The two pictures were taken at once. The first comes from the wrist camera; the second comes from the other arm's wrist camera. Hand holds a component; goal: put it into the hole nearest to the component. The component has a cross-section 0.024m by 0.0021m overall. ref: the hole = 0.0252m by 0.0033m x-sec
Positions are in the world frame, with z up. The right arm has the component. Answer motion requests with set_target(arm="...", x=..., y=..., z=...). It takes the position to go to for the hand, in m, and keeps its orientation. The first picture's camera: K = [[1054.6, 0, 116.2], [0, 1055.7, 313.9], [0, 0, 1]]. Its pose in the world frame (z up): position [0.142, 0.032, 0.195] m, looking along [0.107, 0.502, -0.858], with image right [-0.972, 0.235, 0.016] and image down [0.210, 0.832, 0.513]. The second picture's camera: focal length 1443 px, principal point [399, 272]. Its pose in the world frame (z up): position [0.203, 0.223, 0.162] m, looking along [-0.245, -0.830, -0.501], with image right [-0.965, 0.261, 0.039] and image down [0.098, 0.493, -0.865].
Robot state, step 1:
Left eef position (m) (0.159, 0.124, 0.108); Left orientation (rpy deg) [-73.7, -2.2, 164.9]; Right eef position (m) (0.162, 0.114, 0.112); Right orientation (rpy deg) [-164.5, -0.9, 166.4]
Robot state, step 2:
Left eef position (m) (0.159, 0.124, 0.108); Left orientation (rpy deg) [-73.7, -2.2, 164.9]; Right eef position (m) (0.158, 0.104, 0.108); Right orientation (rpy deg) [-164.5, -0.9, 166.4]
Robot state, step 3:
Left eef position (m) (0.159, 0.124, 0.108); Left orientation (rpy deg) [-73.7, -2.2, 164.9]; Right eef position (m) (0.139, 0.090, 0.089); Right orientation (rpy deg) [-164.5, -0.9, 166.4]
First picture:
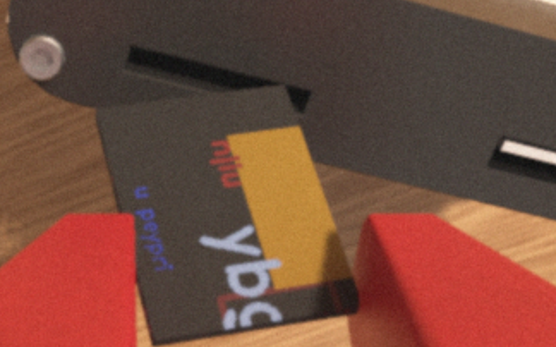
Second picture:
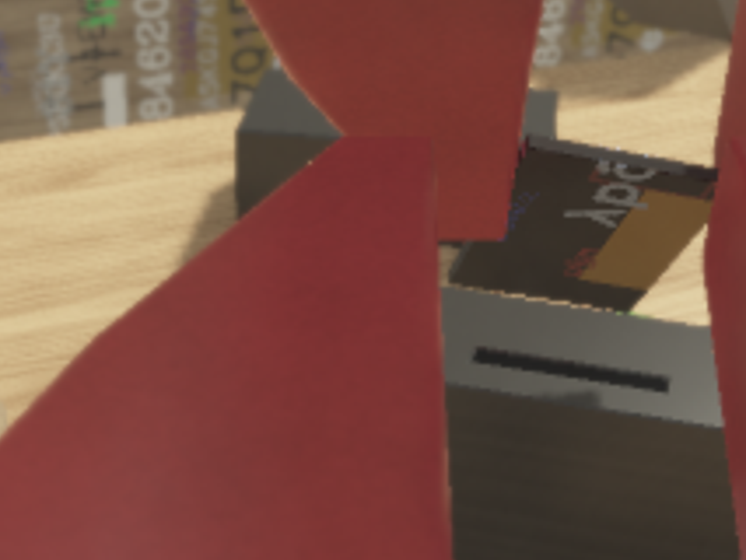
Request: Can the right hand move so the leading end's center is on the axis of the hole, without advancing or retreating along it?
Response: set_target(arm="right", x=0.135, y=0.092, z=0.089)
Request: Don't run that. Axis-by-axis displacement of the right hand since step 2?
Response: (-0.019, -0.014, -0.019)
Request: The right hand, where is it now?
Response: (0.139, 0.090, 0.089)
